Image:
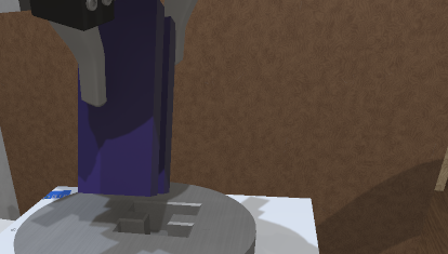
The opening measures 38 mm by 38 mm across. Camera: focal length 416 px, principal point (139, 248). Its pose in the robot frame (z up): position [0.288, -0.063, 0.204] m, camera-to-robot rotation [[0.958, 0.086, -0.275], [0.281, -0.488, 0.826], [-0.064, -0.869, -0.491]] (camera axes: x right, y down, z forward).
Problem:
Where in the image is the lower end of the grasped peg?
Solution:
(126, 192)
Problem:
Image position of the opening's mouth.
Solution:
(157, 216)
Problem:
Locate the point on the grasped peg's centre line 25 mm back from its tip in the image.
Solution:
(127, 143)
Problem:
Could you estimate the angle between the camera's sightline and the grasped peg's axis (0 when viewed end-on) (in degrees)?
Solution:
86
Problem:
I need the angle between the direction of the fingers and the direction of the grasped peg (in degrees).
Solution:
34
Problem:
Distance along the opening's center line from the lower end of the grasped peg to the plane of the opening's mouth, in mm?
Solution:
12 mm
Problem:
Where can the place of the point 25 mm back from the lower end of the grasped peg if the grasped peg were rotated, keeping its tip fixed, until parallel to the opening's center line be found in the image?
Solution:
(122, 145)
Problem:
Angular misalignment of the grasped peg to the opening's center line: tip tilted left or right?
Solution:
Left
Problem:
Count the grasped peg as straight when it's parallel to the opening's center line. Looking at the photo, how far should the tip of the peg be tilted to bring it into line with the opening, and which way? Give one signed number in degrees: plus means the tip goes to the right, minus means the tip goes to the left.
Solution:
6°
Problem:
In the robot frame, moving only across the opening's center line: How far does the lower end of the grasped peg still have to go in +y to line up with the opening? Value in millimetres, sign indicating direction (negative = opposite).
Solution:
-1
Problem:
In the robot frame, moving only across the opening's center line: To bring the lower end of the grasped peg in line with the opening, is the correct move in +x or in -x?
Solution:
+x
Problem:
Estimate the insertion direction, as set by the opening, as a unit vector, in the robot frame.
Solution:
[0.00, 0.00, -1.00]
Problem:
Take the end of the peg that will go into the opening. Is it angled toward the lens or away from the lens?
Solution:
Toward the lens
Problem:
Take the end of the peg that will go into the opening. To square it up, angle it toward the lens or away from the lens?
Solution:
Away from the lens
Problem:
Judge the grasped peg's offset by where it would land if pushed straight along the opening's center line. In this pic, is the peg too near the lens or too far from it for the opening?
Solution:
Too far
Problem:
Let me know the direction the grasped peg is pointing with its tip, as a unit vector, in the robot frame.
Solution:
[0.00, -0.33, -0.95]
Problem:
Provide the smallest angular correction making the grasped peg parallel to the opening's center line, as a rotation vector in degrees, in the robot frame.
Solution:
[19, 0, 0]
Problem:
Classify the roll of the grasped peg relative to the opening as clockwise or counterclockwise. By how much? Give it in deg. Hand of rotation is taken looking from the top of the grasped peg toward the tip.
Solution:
1° clockwise
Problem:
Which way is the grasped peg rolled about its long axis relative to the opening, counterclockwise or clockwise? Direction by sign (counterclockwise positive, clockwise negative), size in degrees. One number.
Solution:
-1
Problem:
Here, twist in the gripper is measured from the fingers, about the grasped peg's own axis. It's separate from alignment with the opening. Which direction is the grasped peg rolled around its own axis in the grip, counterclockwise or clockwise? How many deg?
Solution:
25° counterclockwise
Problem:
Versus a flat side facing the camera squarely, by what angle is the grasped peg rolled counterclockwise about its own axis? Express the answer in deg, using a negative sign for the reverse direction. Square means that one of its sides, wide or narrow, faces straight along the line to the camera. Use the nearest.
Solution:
-20
